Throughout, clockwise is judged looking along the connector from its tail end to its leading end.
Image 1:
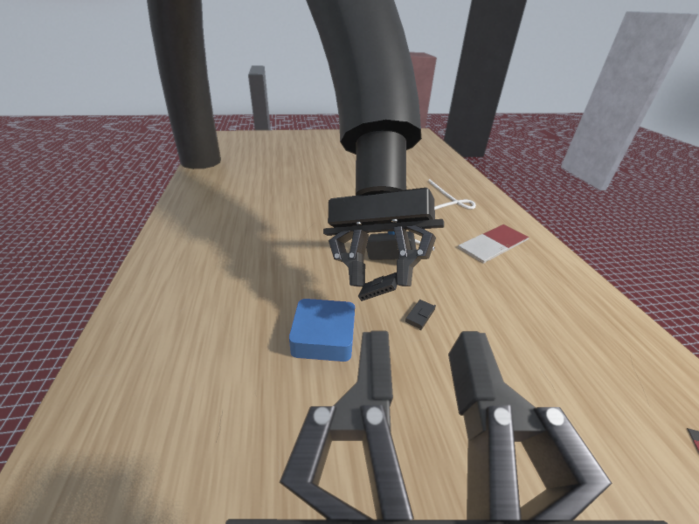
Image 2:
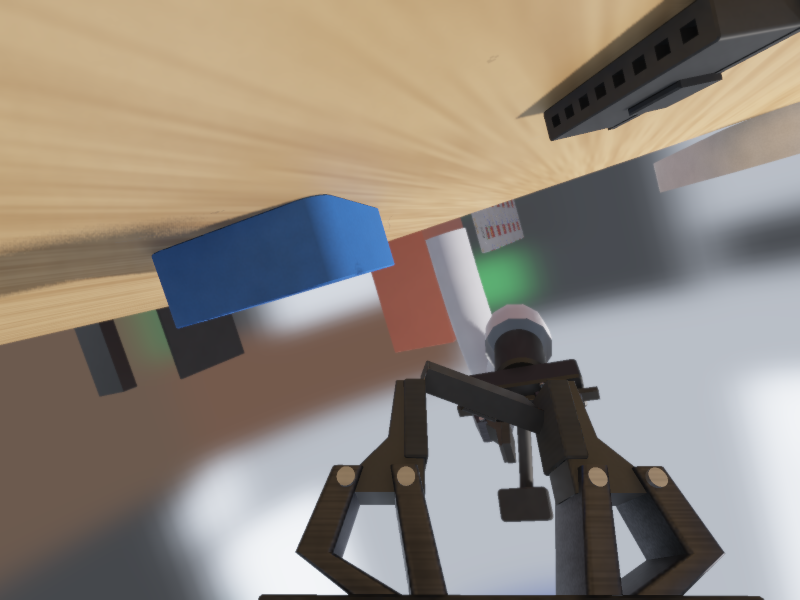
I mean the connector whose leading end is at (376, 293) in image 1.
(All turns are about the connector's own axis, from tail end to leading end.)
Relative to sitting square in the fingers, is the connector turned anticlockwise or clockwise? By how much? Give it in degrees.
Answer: 19.9° clockwise
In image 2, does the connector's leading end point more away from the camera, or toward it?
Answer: Away
